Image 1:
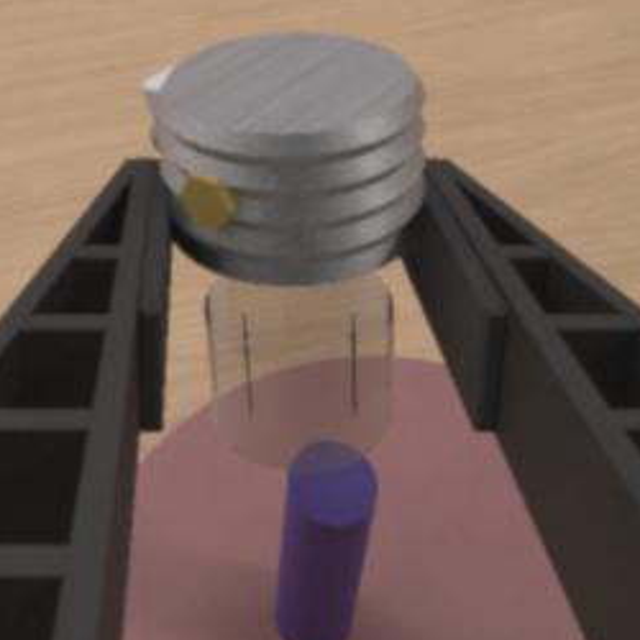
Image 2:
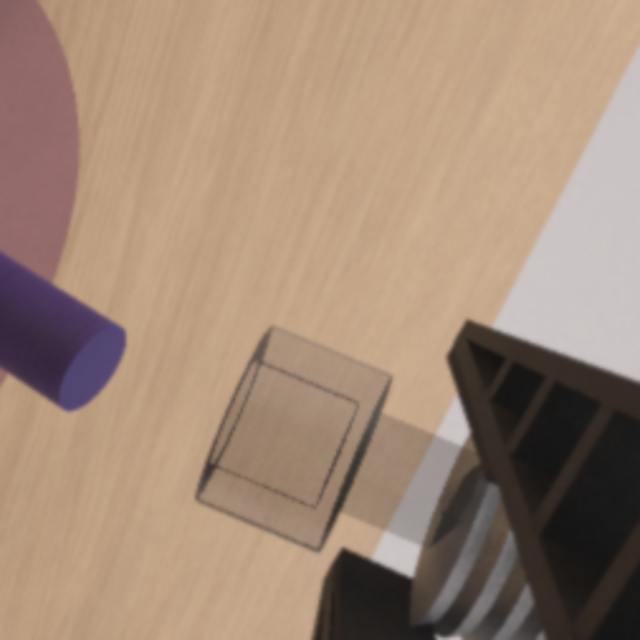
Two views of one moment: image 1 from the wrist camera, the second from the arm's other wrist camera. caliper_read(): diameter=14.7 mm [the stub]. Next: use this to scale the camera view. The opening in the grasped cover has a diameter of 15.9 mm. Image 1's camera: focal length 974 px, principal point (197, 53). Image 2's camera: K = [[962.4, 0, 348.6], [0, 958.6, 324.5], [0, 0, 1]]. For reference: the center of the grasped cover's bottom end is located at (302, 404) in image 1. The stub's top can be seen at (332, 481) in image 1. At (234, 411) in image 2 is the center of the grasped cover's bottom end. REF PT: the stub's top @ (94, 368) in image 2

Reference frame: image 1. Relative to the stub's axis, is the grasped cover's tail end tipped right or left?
Left

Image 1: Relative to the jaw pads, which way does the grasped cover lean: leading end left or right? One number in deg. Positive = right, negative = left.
4

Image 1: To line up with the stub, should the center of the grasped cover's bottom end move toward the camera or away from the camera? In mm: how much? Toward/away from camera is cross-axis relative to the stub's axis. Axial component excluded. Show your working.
Image 1: leading end at (302, 404), stub at (332, 481)
Image 2: leading end at (234, 411), stub at (94, 368)
Let g be the gap along the axis, d the offset away from image 1's camera, and s the offset to the right in image 1
s ≈ -6.1 mm
In image 1 it looks 9.4 mm out along the axis: 0.52 g + 0.85 d + 0.03 s = 9.4
In image 2 it looks 19.0 mm out along the axis: 0.91 g + 0.4 d + 0.09 s = 19.0
Solving: g = 22.6 mm, d = -2.6 mm
Final answer: Away, 2.6 mm

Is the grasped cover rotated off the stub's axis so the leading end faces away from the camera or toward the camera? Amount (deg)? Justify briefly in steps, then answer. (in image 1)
If it were straight, the grasped cover would be seen about 35° from end-on
It's seen about 48° from end-on
Its tail end leans 48 - 35 = 13° away from the camera, so its leading end points toward the camera
Final answer: Toward, 13°

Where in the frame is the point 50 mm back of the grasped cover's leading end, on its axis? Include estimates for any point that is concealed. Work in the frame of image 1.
(288, 97)

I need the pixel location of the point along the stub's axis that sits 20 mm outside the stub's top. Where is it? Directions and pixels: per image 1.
(343, 407)

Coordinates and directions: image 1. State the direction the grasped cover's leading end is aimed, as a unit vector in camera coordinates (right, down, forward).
[0.08, 0.92, 0.37]

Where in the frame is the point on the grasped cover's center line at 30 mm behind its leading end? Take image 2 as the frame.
(434, 496)

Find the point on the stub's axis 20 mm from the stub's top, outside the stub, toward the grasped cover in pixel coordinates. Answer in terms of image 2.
(204, 439)

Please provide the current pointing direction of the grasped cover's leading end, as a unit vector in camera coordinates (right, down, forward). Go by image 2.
[-0.92, -0.39, 0.01]

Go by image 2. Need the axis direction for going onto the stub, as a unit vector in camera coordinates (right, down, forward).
[-0.84, -0.49, 0.22]

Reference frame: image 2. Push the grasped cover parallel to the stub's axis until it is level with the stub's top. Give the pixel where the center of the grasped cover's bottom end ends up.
(106, 331)

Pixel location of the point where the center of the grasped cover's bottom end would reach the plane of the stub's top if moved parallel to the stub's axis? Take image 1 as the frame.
(293, 488)

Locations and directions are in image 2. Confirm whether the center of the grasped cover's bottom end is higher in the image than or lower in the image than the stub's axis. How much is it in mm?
Higher, 5.4 mm

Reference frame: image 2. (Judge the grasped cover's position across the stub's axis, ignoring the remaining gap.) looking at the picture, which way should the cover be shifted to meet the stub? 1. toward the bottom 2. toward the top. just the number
1
